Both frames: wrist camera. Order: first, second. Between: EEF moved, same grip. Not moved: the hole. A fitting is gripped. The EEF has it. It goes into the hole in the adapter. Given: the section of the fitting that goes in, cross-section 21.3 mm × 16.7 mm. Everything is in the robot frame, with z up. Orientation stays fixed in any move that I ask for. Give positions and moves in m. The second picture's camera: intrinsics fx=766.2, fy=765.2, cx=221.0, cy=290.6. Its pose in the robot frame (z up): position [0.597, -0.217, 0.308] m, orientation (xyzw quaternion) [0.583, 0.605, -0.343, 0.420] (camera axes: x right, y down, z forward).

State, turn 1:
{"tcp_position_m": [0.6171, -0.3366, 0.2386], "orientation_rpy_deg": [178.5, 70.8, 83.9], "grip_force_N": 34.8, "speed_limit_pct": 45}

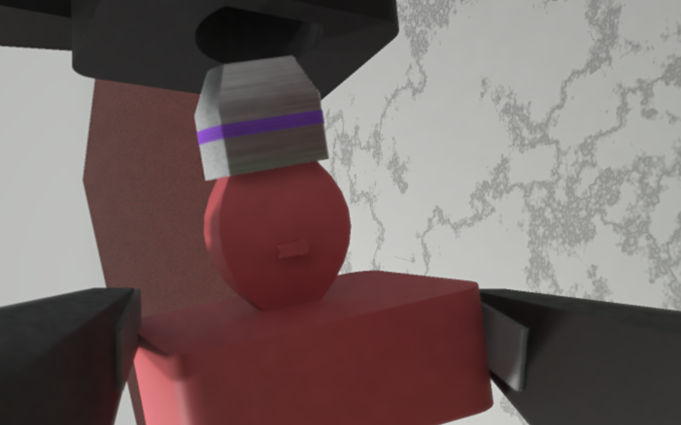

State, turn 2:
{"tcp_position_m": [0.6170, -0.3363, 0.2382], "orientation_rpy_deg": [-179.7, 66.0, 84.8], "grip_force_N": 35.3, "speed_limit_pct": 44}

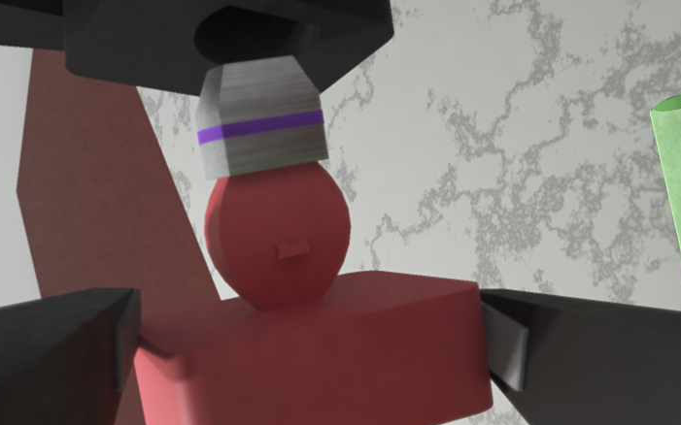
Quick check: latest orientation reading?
[-179.7, 66.0, 84.8]

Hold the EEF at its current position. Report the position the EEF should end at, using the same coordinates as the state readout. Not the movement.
[0.6170, -0.3363, 0.2382]

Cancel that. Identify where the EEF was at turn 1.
[0.6171, -0.3366, 0.2386]
